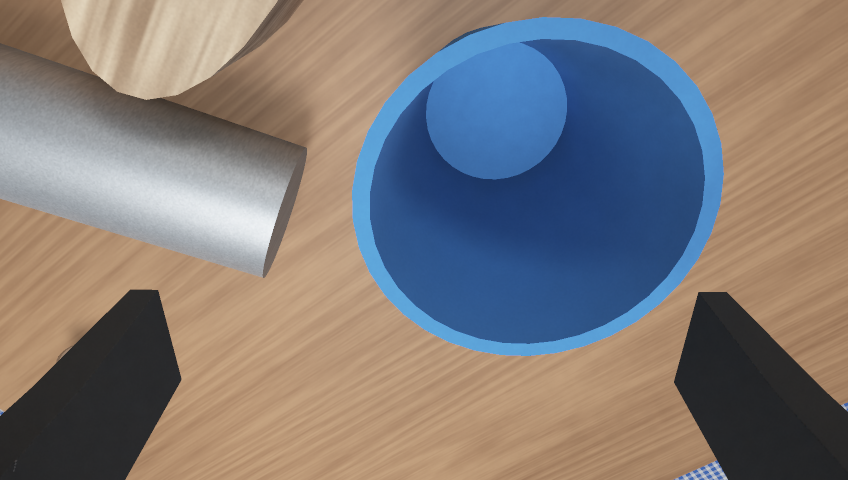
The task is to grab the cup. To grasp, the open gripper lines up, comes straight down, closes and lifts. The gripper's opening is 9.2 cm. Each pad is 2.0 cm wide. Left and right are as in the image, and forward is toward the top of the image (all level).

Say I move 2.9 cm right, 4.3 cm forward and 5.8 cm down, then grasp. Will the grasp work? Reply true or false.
false
